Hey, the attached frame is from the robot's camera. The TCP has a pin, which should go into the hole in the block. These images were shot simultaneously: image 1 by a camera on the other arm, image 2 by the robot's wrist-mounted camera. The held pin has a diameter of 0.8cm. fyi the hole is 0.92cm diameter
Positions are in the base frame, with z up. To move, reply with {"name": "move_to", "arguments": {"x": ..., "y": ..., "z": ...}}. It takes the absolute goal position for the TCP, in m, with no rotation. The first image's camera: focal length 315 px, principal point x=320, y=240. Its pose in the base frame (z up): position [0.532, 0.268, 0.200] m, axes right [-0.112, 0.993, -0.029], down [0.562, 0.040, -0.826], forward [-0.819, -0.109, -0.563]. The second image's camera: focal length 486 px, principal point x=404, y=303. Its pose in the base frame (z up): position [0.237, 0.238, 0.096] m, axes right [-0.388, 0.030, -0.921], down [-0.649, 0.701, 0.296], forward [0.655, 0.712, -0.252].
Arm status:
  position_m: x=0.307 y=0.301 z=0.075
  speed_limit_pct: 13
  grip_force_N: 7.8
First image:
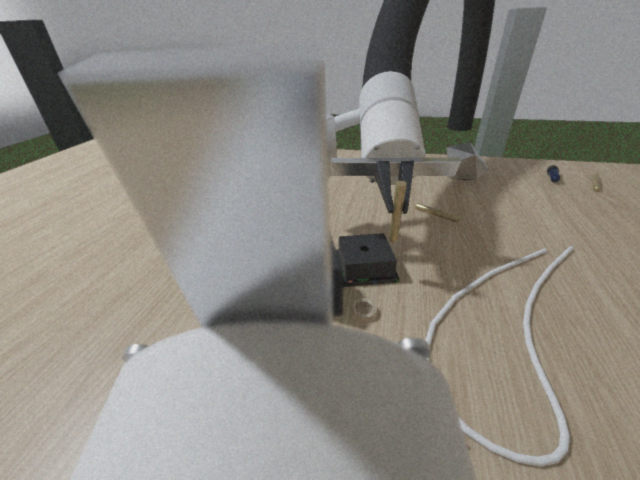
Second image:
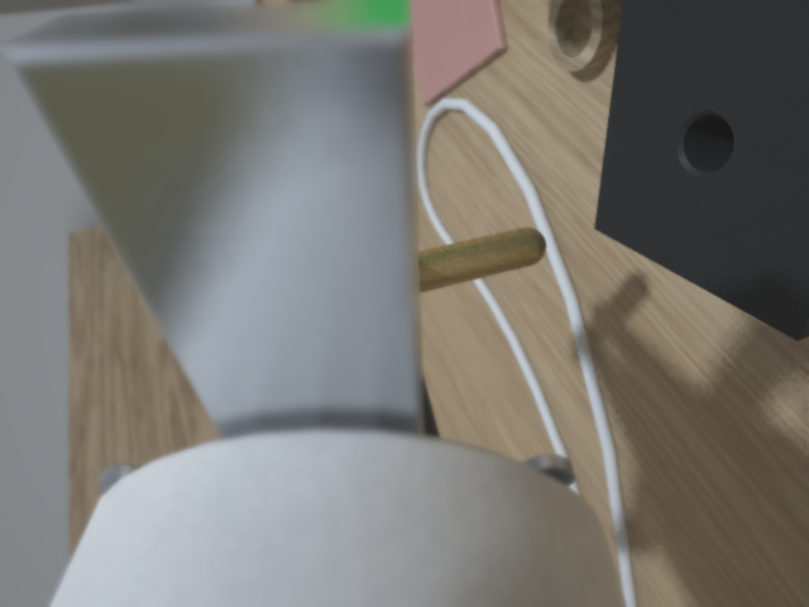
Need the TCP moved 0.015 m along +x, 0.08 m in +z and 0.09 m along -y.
{"name": "move_to", "arguments": {"x": 0.322, "y": 0.211, "z": 0.155}}

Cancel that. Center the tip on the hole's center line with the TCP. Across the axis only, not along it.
{"name": "move_to", "arguments": {"x": 0.295, "y": 0.278, "z": 0.075}}
